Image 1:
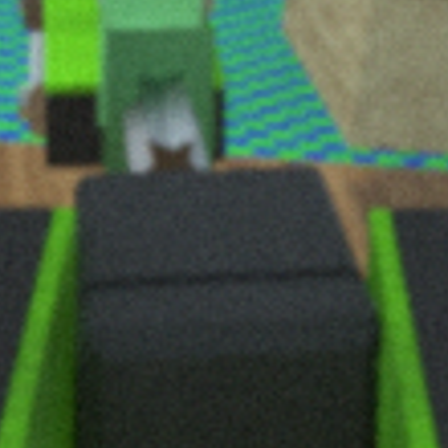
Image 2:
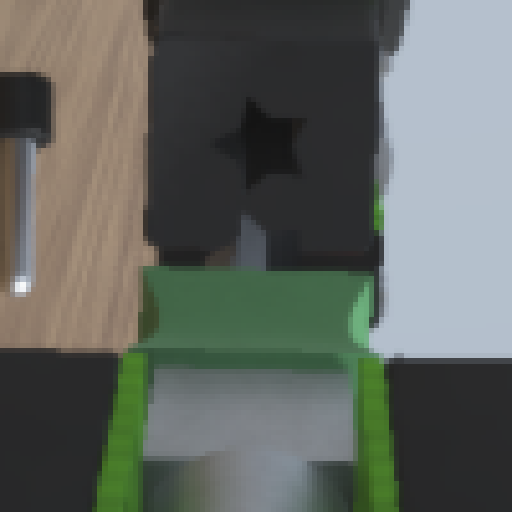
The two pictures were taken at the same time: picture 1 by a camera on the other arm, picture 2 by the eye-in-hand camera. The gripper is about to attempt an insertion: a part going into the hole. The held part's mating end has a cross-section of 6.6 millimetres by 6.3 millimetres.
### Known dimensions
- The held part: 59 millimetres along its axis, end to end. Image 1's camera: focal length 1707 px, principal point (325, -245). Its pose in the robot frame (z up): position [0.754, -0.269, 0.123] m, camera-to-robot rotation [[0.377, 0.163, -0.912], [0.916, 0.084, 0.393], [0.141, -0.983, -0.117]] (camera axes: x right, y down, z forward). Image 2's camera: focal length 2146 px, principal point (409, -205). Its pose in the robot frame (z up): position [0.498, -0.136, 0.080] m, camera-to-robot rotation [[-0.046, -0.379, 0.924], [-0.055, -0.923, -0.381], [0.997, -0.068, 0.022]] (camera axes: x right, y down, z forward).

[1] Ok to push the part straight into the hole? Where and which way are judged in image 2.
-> Yes. It's lined up and straight, so push it straight in.
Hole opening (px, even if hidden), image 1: (198, 287)
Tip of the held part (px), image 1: (171, 166)
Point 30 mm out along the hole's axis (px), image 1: (168, 131)
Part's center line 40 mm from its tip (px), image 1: (144, 18)
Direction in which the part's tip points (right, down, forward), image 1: [0.16, 0.16, -0.97]
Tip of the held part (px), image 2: (257, 254)
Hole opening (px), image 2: (262, 145)
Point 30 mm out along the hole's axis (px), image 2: (256, 294)
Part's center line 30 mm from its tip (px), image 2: (249, 457)
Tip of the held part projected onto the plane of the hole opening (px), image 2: (261, 149)
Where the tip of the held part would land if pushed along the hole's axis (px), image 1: (193, 288)
